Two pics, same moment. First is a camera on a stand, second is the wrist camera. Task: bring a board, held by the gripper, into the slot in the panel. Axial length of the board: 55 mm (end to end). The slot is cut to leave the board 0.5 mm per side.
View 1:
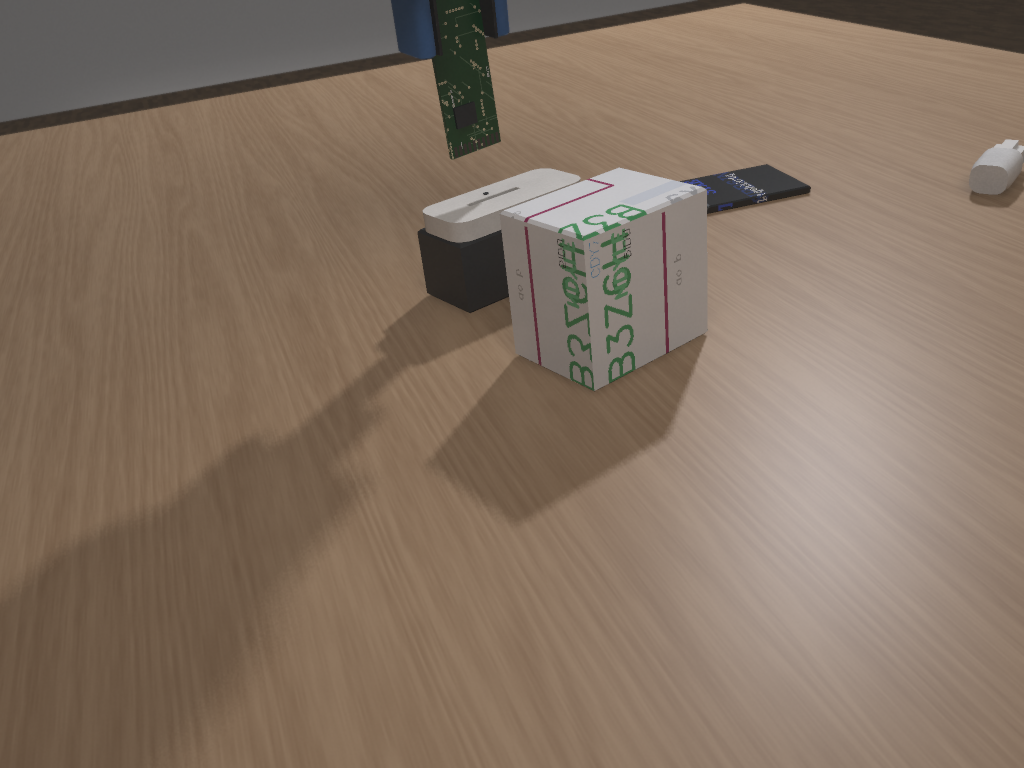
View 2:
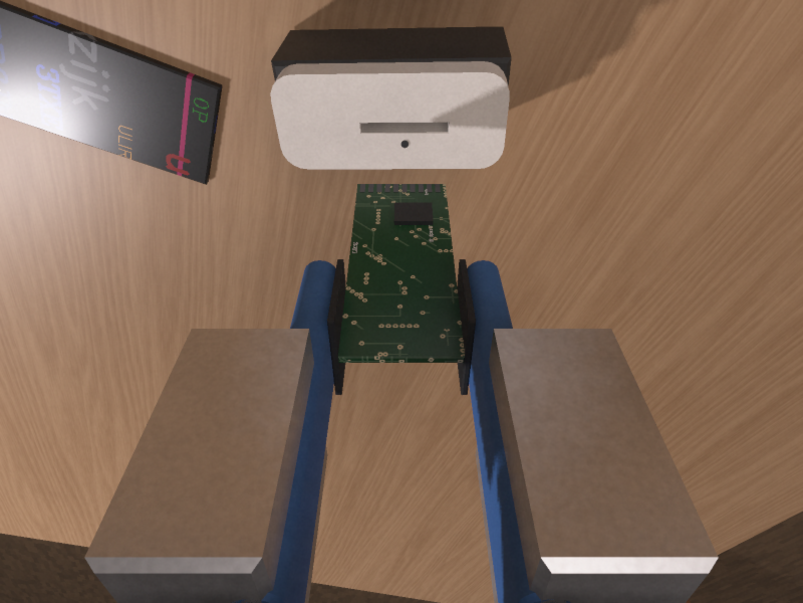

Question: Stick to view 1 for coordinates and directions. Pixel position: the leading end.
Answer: (475, 150)
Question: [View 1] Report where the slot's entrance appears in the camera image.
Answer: (493, 196)
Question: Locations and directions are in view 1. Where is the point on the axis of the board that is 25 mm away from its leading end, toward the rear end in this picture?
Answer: (463, 79)
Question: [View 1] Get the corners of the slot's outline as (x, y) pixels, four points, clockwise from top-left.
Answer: (466, 204), (515, 186), (519, 188), (470, 205)
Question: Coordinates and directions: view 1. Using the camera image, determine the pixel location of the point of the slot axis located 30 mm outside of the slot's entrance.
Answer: (483, 112)
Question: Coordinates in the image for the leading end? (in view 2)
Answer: (401, 186)
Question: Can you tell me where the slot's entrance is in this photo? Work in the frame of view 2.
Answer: (404, 127)
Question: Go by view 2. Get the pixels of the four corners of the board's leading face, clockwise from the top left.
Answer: (357, 183), (445, 183), (444, 189), (358, 189)
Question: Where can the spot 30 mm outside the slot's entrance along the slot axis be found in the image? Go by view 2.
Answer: (397, 191)
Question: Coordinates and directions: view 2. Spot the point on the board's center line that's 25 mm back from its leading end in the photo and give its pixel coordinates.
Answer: (401, 249)
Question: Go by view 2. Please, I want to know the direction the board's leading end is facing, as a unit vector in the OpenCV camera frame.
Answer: [0.00, -0.69, 0.72]
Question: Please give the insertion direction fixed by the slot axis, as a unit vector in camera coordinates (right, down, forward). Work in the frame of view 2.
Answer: [0.05, -0.69, 0.72]
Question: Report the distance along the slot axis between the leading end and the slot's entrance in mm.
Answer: 15.4 mm
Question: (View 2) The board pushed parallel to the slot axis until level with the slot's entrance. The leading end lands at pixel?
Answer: (404, 155)
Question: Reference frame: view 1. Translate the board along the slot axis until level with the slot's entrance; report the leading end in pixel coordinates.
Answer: (481, 192)
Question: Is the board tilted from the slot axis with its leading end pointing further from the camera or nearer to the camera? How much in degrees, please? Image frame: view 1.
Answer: 2 deg further
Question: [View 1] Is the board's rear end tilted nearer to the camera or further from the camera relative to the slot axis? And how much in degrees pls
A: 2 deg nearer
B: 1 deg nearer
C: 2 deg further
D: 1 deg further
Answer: A
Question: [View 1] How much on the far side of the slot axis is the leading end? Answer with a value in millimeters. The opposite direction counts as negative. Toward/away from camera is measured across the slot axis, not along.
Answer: 6.3
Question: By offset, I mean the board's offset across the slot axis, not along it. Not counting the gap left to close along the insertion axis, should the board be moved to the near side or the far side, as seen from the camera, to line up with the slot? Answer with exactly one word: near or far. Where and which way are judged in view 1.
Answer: near
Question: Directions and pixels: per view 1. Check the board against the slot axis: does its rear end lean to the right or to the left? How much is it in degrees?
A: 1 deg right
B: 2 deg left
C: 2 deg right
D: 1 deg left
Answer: B
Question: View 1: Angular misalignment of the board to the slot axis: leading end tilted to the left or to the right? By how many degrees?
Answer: 2 deg right
